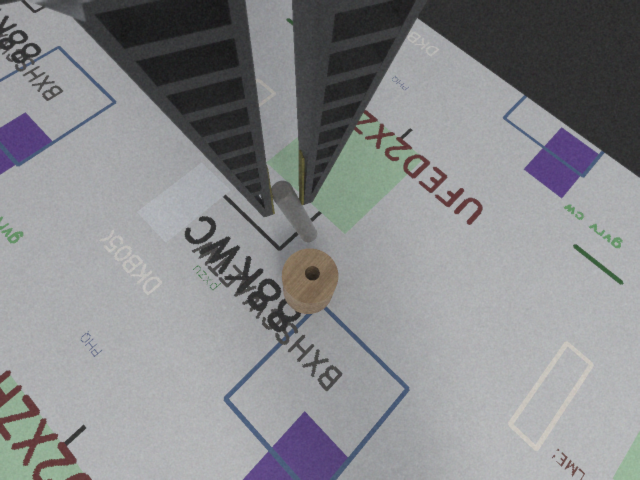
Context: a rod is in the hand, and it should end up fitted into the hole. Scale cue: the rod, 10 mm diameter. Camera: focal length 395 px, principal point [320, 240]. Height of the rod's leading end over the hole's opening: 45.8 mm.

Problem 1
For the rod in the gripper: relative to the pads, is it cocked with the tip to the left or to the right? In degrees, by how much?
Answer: 12° right

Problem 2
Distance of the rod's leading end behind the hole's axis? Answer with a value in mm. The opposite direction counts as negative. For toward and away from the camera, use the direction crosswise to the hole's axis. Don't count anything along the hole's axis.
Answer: +9.7

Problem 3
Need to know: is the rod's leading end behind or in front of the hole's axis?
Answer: behind

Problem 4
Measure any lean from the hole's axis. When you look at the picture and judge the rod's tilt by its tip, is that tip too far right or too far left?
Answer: The tip is too far right.

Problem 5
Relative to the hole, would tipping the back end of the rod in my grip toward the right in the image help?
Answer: Yes

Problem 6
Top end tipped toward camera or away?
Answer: toward

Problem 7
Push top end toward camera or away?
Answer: away
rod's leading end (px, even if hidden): [309, 234]
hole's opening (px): [312, 273]
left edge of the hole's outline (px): [304, 272]
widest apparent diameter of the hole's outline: 15 px
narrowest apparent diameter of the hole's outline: 14 px
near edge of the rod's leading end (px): [308, 241]
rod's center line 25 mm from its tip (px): [300, 220]
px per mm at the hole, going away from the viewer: 1.4
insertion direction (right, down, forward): [-0.06, 0.36, 0.93]
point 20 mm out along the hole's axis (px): [313, 264]
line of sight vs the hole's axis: 16°
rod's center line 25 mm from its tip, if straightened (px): [310, 217]
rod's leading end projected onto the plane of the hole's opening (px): [306, 259]
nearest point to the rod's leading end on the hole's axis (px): [315, 251]
